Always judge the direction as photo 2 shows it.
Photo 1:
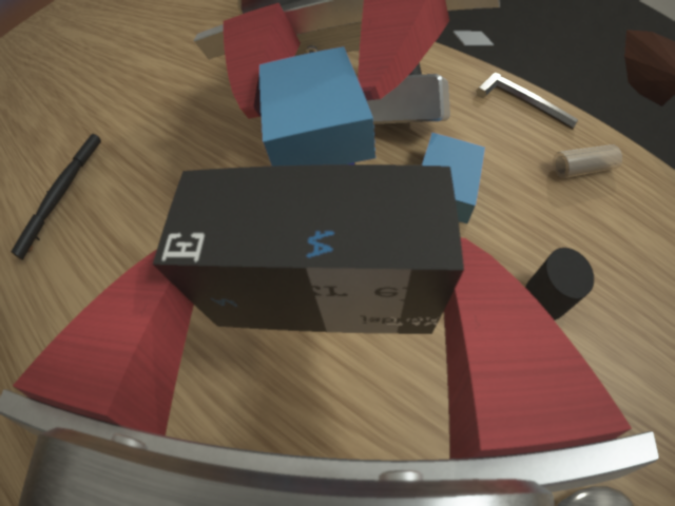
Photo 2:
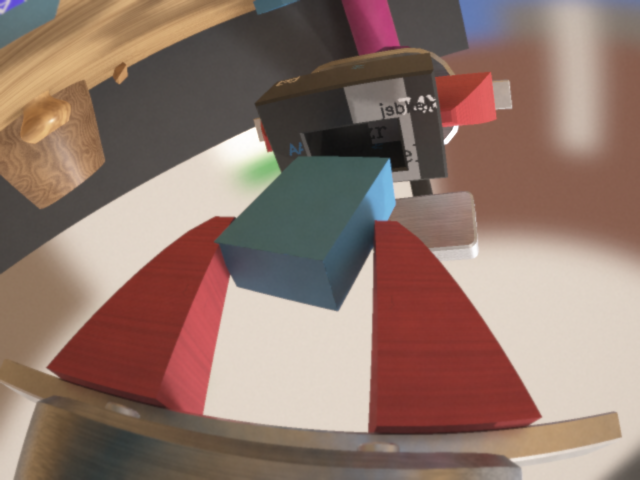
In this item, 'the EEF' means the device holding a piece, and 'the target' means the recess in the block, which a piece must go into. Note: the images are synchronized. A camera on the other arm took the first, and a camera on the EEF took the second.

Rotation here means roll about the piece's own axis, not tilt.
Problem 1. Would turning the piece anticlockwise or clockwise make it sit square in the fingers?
clockwise
